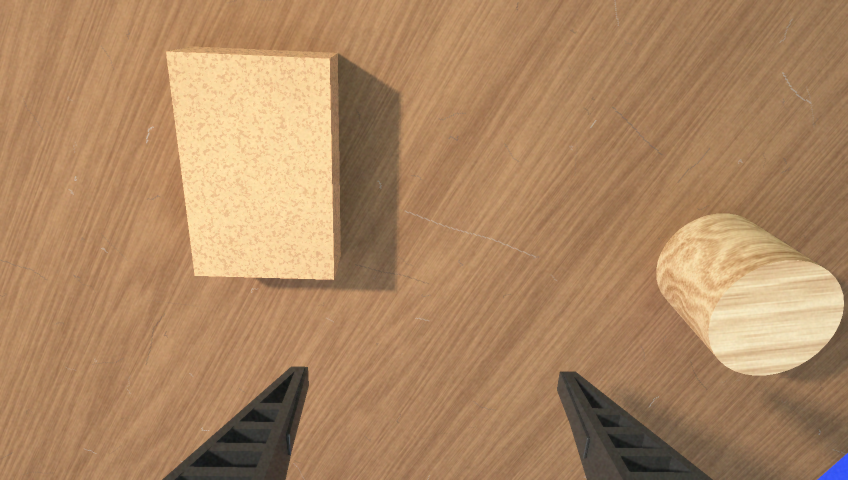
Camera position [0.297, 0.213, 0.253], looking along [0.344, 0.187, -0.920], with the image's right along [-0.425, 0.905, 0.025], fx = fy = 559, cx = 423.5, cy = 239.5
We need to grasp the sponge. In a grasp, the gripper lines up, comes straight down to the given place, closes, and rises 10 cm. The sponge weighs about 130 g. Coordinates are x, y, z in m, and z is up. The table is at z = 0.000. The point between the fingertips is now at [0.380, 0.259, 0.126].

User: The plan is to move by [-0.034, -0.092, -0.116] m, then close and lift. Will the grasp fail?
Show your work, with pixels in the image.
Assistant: Open fingertips: [172, 65] and [340, 71]
Their height above the table: 0.010 m
Way in: clear.
The fingers overlap it by 0.017 m from their tips.
Width at the pads: 0.061 m
Once gripped, the pads press on it head-on.
Weight: about 130 g
Center of mass: [264, 166], 0.041 m horizontally from the middle of where it's gripped
The pads can hold that.
Answer: No

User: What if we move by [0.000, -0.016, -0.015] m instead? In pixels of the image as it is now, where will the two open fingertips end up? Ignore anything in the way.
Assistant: [266, 326] and [500, 331]

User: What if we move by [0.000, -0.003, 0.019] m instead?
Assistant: [282, 419] and [565, 423]
